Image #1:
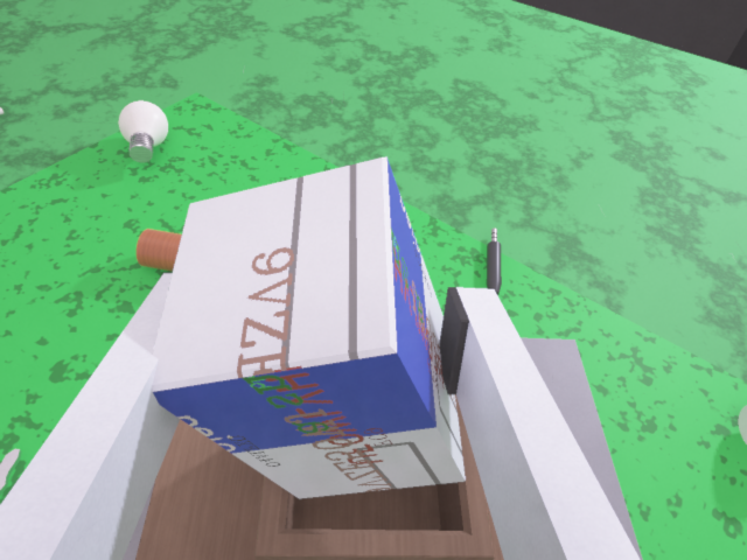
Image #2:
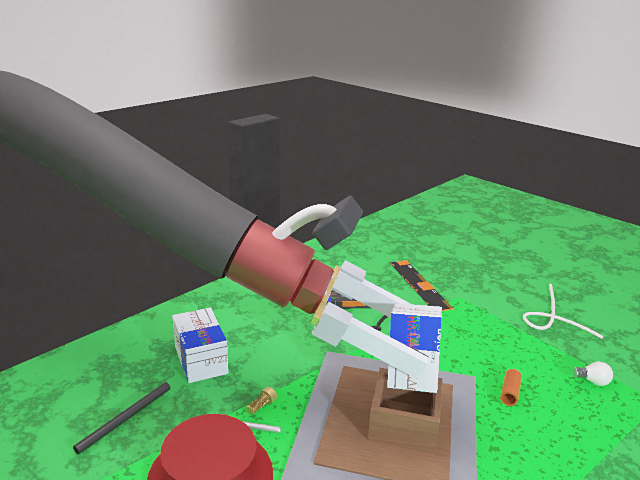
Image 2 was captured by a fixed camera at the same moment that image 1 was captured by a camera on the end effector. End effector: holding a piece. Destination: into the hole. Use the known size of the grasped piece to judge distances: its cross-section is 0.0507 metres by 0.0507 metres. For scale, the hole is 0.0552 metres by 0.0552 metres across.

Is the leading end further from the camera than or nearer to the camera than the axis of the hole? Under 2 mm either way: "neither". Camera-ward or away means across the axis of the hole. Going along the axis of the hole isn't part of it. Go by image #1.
Further

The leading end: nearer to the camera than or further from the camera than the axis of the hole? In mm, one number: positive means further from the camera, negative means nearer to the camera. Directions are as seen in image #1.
4

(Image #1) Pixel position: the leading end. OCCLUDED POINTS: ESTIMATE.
(378, 410)

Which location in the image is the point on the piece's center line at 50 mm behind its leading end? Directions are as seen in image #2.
(415, 337)

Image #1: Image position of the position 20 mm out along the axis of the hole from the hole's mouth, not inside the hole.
(379, 414)

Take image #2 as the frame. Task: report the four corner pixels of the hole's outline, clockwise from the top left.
(385, 372), (435, 381), (432, 415), (379, 405)

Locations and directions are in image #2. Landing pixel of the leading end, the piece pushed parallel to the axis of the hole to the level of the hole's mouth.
(411, 393)

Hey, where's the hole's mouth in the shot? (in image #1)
(374, 442)

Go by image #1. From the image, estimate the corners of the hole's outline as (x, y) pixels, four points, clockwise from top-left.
(299, 369), (447, 373), (464, 528), (284, 526)

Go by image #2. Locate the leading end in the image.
(413, 382)

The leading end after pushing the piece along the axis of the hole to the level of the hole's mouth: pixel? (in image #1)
(374, 430)

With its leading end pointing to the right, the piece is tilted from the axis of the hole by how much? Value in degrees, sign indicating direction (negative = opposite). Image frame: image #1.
20

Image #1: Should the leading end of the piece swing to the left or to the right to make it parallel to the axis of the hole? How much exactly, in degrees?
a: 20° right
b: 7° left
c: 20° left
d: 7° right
c

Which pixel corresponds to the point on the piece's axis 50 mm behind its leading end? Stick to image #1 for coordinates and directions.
(323, 333)

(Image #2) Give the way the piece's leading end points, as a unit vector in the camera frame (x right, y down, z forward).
[-0.04, 0.99, 0.09]

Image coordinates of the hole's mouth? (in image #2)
(408, 393)

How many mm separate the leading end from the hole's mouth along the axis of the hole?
15 mm

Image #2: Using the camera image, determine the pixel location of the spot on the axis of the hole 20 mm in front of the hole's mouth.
(409, 378)

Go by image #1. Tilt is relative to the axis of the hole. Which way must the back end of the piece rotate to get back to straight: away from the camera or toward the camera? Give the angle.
Away from the camera, 8°

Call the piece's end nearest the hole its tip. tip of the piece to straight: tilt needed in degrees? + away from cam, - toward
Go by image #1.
-8°
